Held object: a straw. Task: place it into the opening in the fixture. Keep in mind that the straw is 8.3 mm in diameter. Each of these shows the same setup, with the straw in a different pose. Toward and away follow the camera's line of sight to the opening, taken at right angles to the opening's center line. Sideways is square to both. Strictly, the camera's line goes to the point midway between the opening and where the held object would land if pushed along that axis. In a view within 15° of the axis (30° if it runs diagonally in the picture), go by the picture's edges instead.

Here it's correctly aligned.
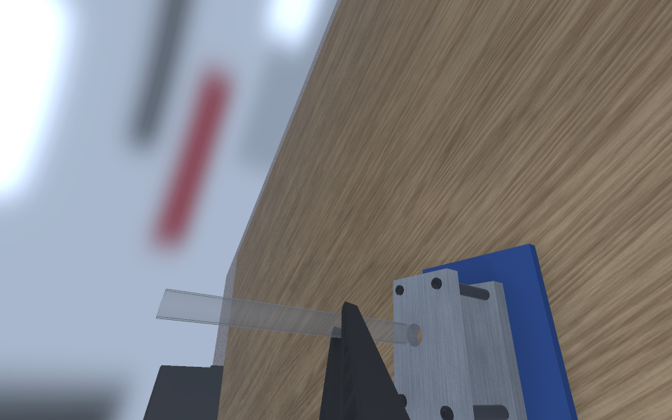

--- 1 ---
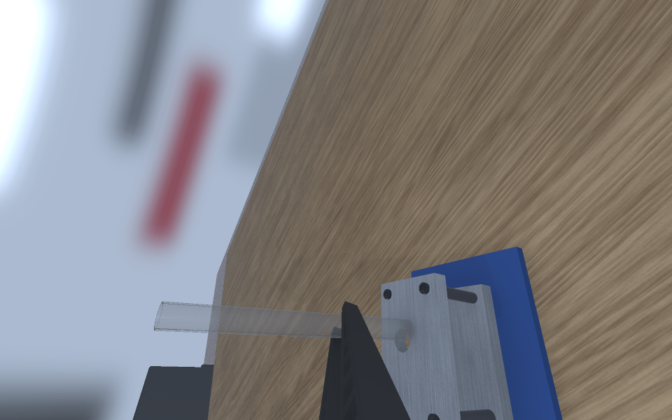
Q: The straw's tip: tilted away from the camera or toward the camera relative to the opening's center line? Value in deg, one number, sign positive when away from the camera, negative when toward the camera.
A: -6.8
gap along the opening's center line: 0.9 mm

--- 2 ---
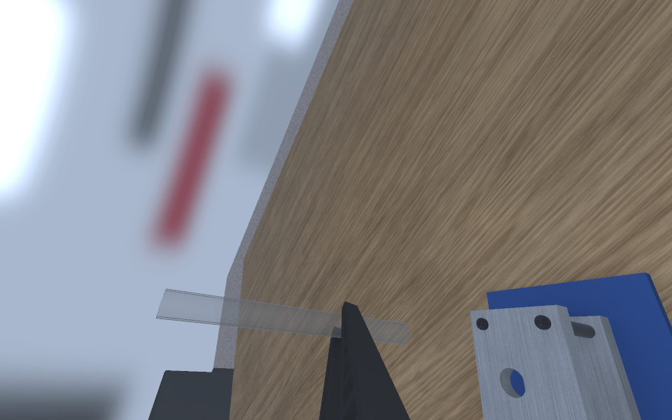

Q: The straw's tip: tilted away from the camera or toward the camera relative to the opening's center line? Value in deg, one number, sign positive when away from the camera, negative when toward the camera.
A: -0.1
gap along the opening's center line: 26.0 mm

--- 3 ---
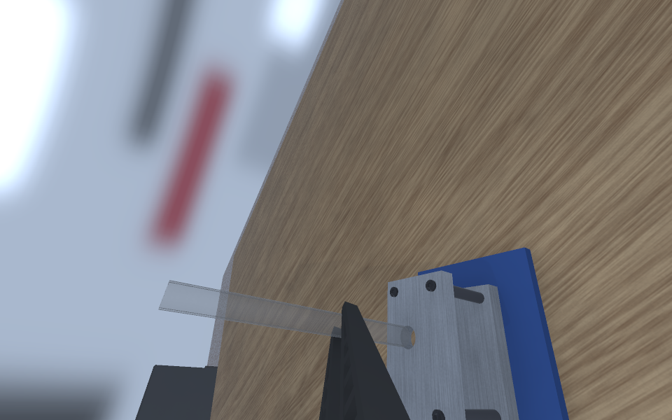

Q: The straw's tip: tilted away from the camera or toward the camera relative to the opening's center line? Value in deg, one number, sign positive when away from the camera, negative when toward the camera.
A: 0.8
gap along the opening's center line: 2.8 mm

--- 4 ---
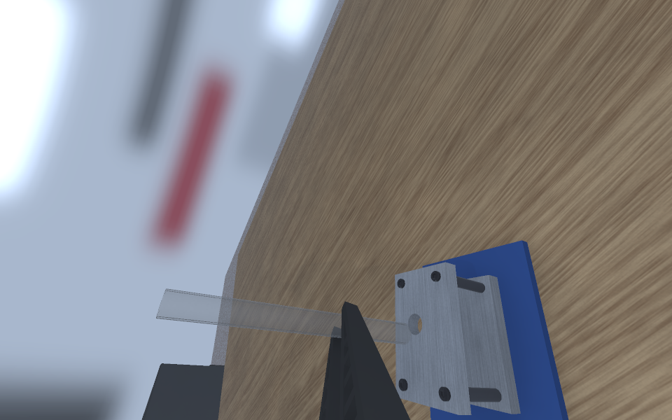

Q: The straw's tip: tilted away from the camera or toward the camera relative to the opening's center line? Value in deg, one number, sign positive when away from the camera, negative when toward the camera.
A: -0.3
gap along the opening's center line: 11.7 mm

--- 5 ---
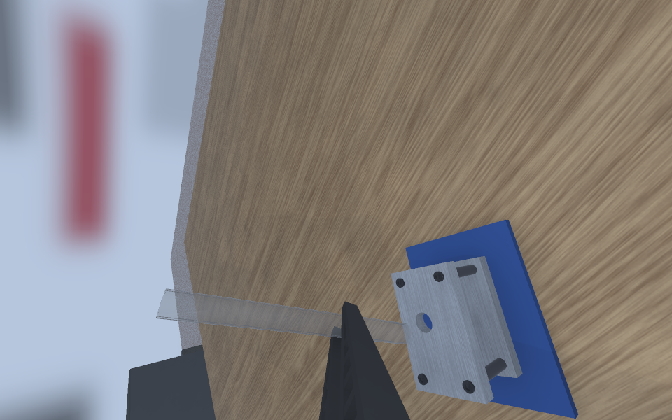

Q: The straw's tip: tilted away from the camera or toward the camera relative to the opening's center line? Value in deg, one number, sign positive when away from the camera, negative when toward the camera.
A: -2.3
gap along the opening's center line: 19.6 mm

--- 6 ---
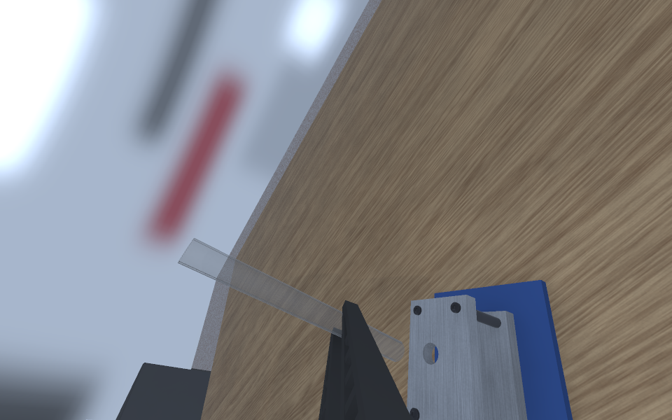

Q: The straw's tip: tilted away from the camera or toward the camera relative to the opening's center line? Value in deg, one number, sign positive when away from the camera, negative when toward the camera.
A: 2.8
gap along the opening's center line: 23.6 mm
